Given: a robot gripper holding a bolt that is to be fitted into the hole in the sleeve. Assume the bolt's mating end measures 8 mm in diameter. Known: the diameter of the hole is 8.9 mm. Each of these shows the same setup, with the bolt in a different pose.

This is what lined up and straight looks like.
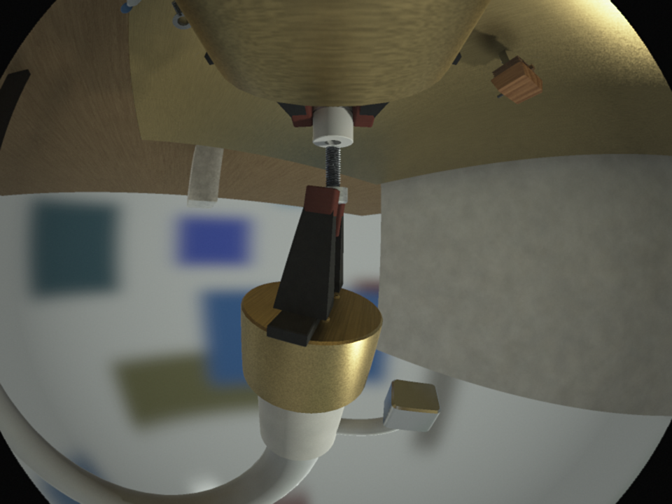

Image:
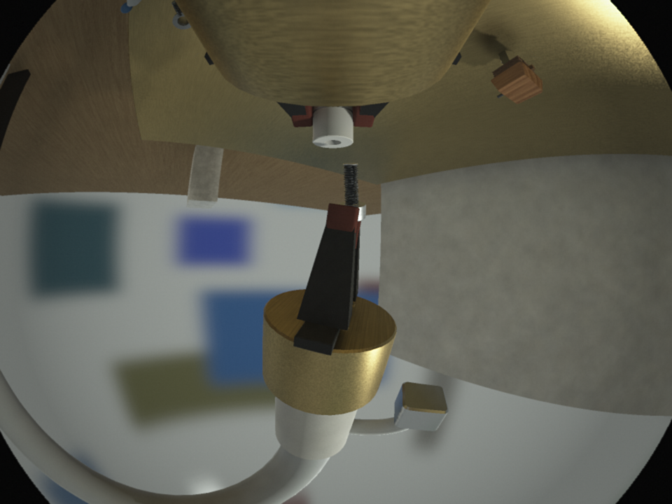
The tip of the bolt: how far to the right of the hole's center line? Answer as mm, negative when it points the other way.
9.1

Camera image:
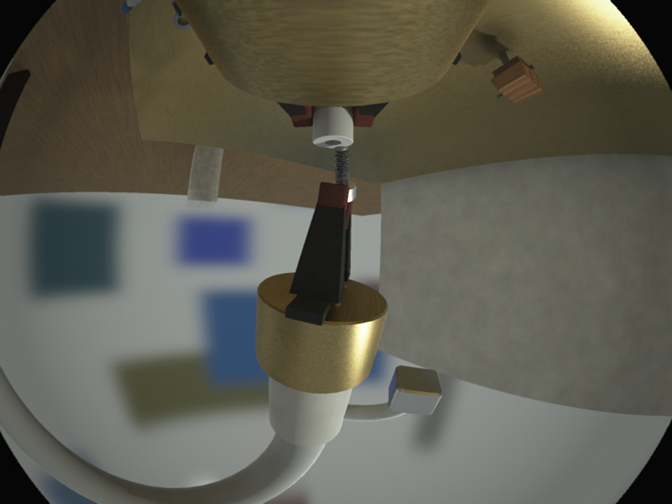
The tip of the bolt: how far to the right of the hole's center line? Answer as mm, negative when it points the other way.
4.2

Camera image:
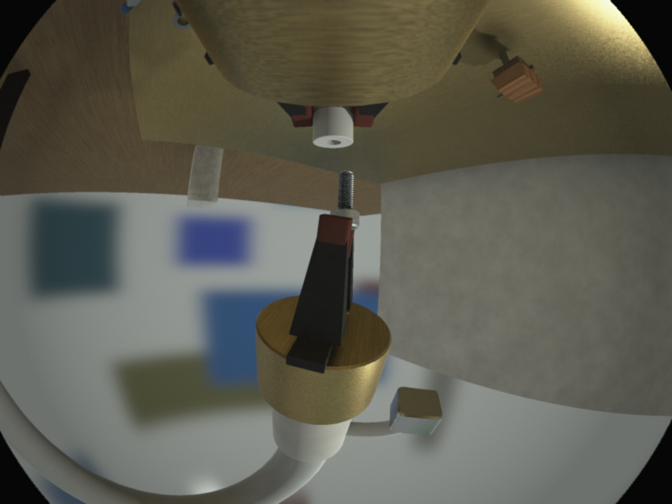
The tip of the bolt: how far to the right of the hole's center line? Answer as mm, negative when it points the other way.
7.0

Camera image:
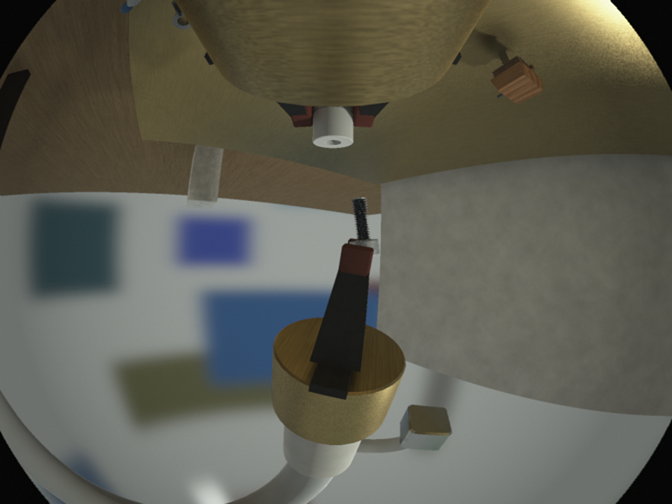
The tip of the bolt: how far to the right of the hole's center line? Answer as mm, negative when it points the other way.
13.3

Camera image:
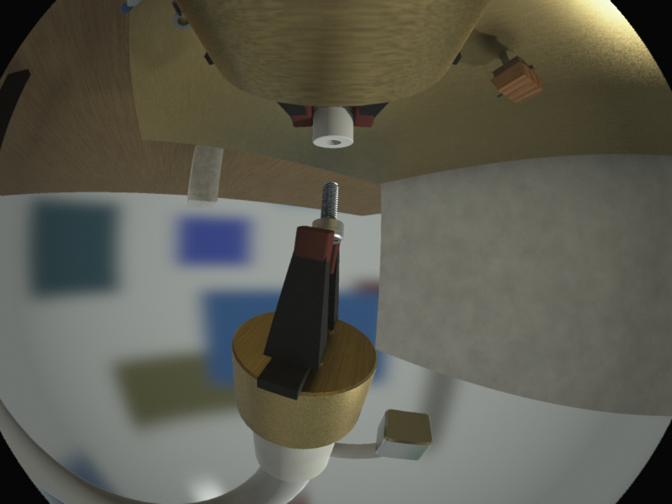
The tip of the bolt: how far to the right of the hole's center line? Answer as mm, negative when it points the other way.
-1.1

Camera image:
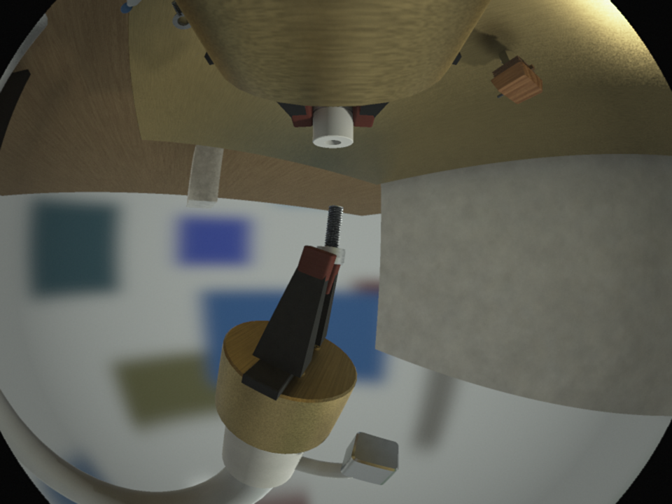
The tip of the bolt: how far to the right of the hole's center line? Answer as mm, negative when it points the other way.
1.7

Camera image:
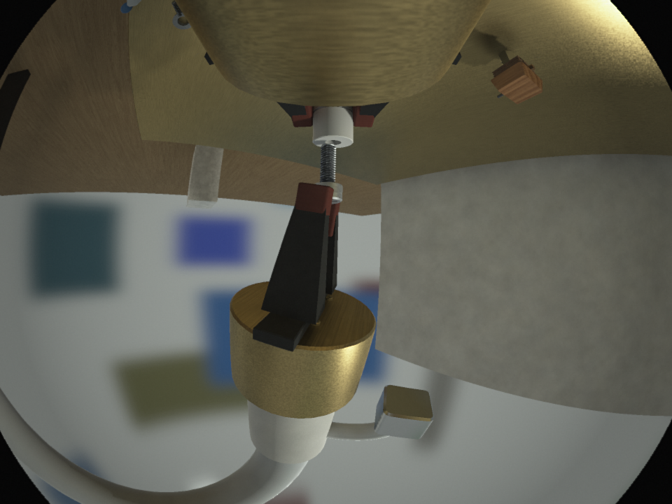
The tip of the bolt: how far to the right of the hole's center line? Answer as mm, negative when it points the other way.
-2.4
